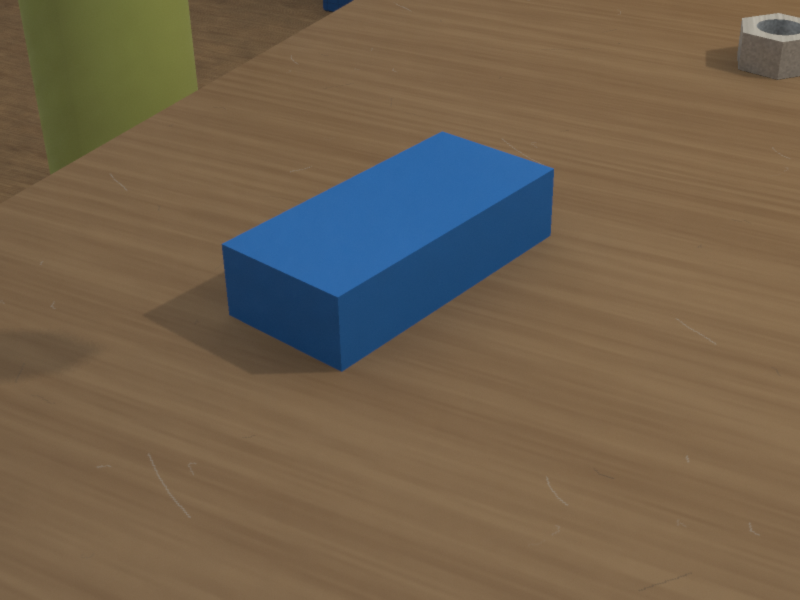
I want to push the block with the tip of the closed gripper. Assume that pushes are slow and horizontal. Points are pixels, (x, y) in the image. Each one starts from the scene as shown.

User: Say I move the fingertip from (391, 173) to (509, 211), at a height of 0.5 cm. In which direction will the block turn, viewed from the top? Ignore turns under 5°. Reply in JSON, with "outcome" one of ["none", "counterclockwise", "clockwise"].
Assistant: {"outcome": "clockwise"}

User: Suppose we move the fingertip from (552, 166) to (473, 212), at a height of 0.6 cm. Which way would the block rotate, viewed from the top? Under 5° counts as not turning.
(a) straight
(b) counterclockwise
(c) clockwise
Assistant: a

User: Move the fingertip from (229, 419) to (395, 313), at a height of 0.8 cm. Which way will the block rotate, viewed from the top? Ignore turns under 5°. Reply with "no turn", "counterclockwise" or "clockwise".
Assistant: counterclockwise
